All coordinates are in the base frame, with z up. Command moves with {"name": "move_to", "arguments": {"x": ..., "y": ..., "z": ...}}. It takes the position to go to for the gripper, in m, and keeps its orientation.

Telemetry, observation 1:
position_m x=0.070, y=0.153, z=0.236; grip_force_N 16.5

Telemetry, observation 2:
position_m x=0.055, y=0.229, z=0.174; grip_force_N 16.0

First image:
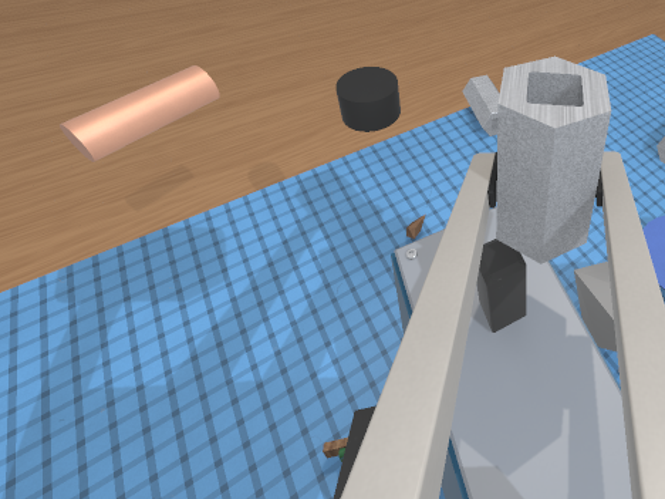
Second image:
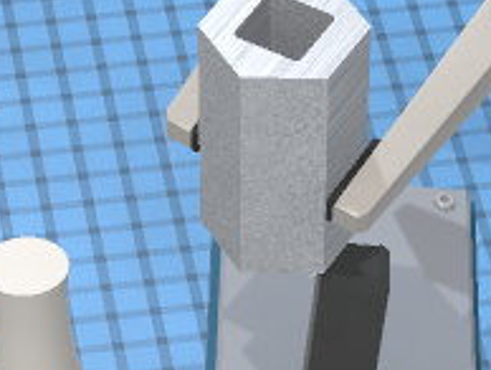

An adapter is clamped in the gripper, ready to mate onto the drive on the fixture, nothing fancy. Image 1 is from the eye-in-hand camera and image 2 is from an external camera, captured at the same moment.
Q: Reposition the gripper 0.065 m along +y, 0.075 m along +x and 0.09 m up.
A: {"name": "move_to", "arguments": {"x": 0.130, "y": 0.294, "z": 0.264}}
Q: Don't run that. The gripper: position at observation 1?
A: x=0.070, y=0.153, z=0.236
